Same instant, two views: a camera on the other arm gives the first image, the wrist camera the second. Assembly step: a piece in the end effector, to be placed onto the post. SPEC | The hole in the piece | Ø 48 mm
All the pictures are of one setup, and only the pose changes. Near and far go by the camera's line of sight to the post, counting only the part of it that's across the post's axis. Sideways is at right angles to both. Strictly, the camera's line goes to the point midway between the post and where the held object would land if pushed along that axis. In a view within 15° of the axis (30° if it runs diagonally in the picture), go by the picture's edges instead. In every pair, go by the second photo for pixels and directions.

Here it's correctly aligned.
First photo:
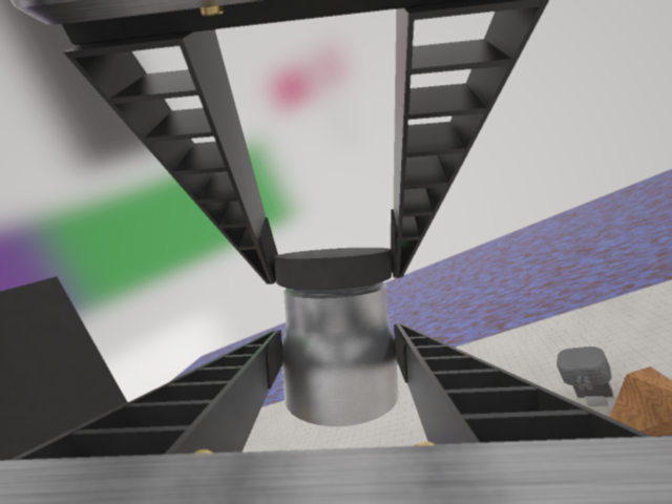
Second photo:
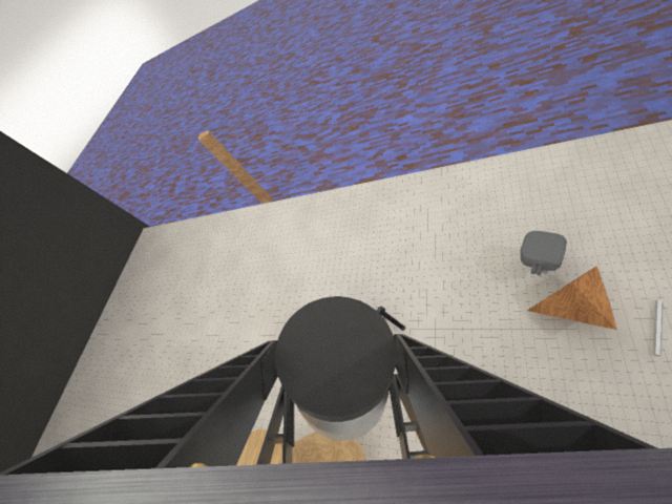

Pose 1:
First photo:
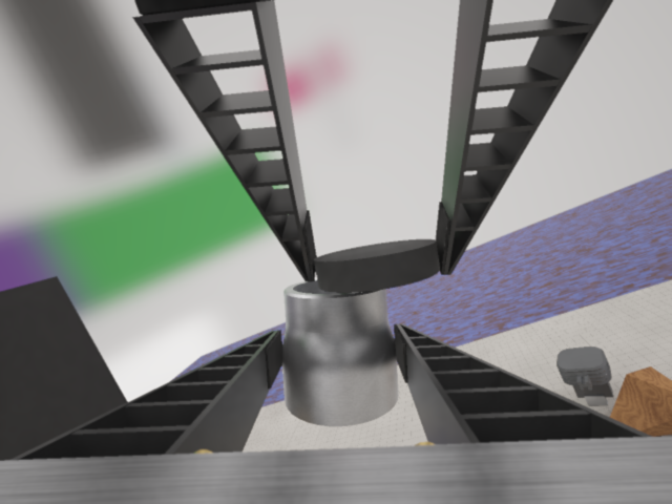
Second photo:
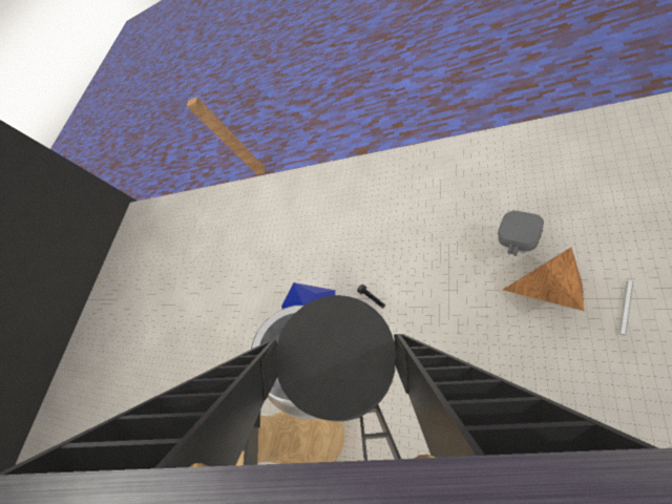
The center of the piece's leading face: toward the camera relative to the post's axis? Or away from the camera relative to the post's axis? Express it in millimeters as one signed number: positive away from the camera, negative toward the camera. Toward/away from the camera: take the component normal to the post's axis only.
-12.6
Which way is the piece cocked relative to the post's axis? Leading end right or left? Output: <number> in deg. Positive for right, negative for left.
6

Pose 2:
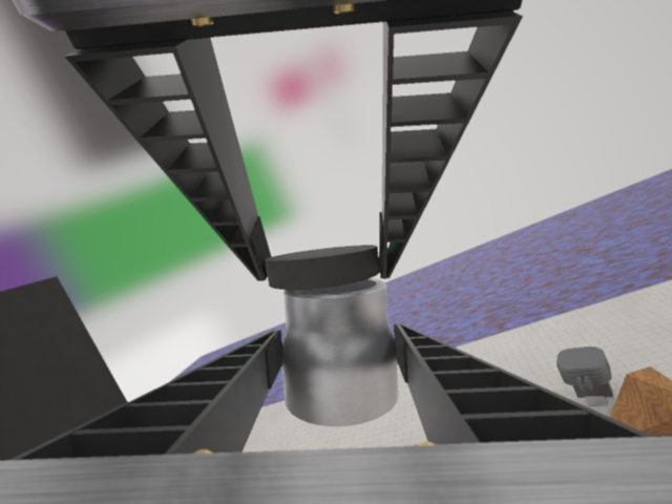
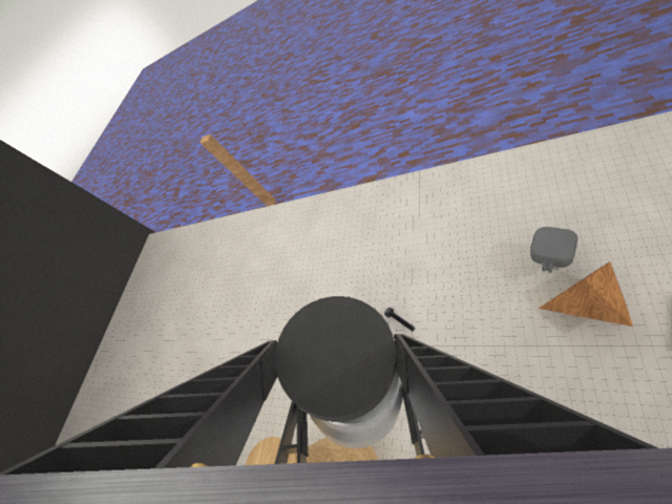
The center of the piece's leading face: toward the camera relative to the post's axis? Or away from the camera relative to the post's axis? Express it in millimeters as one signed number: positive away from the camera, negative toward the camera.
5.0
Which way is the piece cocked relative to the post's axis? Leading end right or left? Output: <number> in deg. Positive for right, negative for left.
3

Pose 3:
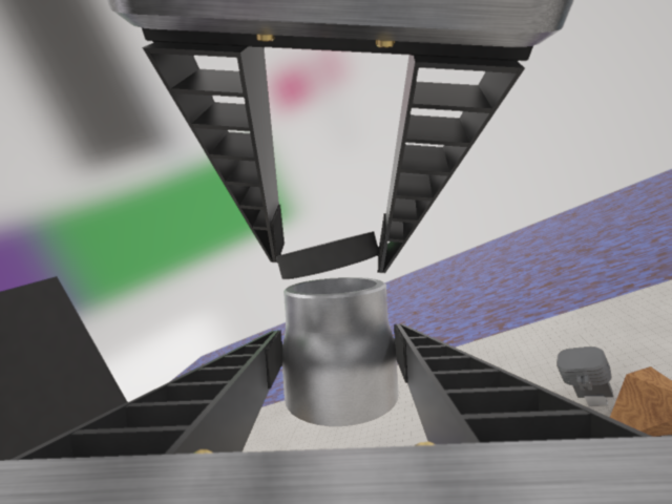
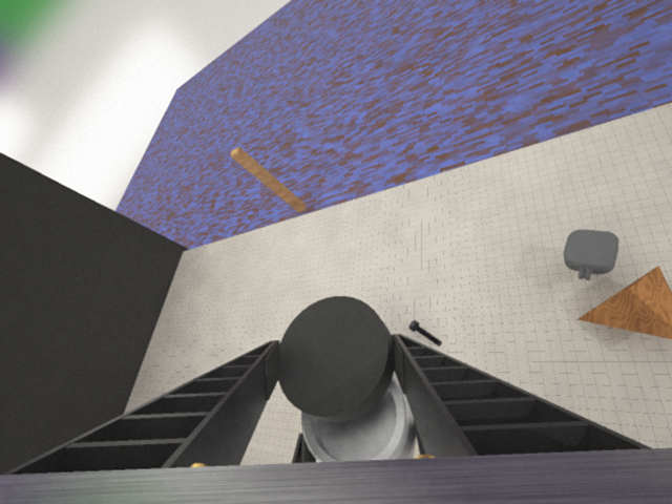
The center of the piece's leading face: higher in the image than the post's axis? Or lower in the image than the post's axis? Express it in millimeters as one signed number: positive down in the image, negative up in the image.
-21.2
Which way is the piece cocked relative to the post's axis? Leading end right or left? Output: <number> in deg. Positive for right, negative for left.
11

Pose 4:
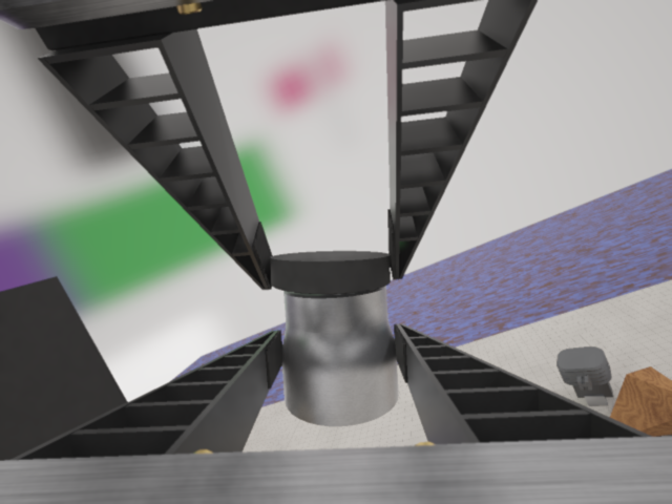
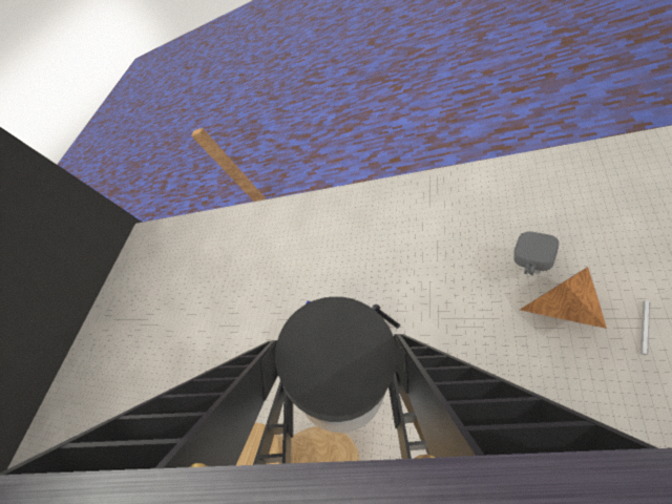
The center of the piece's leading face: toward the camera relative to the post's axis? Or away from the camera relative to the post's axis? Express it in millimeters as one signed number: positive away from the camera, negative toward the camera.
-3.9
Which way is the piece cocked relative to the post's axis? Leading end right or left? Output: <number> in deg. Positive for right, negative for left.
-2
